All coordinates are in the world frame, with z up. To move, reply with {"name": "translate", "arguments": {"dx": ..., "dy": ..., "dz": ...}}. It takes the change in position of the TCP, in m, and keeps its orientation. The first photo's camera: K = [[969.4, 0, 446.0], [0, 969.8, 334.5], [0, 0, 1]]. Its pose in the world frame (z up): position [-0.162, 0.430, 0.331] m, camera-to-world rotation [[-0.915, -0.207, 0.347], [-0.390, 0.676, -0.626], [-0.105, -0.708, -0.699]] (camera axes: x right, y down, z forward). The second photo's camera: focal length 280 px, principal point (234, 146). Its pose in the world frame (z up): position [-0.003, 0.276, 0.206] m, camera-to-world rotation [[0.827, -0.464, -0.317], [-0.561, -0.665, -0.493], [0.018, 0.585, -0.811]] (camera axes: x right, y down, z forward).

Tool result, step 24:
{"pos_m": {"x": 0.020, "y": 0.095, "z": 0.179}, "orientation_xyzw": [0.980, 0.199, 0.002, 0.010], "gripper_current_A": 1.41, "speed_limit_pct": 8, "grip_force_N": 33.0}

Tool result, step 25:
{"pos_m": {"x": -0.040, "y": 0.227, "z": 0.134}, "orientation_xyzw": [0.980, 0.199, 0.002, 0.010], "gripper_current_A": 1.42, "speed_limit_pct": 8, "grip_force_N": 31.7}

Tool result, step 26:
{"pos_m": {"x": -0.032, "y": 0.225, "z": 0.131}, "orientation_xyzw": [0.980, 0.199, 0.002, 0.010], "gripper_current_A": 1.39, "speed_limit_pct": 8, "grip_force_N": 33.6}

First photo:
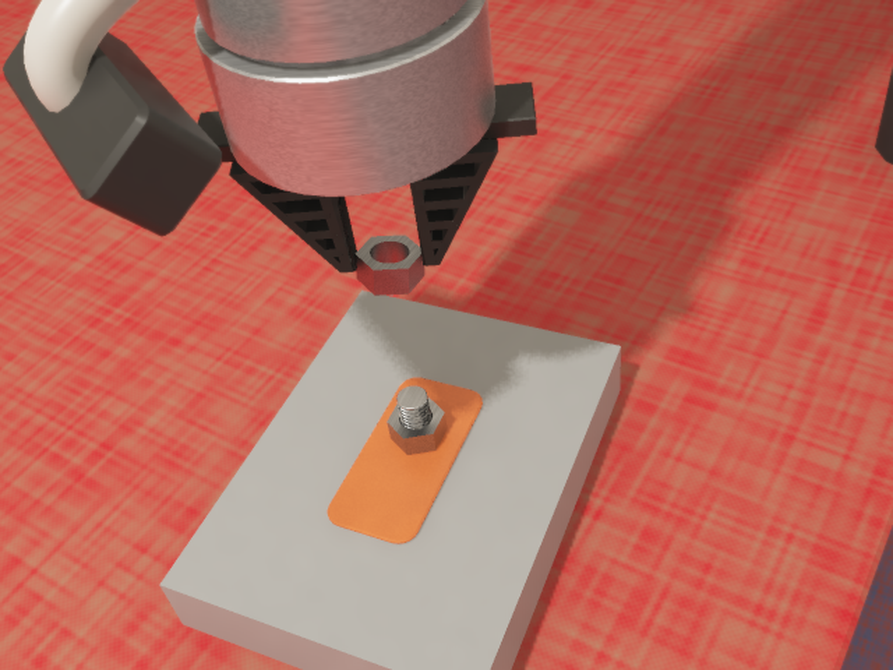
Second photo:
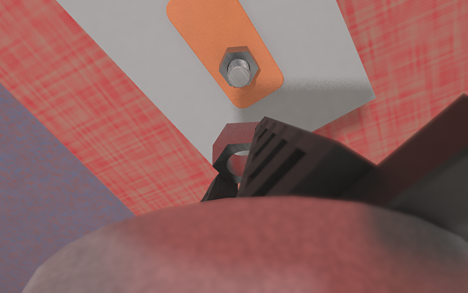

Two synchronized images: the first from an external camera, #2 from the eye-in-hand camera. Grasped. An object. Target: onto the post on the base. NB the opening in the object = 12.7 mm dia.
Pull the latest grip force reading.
33.6 N
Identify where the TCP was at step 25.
{"x": -0.040, "y": 0.227, "z": 0.134}
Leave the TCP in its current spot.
{"name": "translate", "arguments": {"dx": 0.000, "dy": 0.000, "dz": 0.000}}
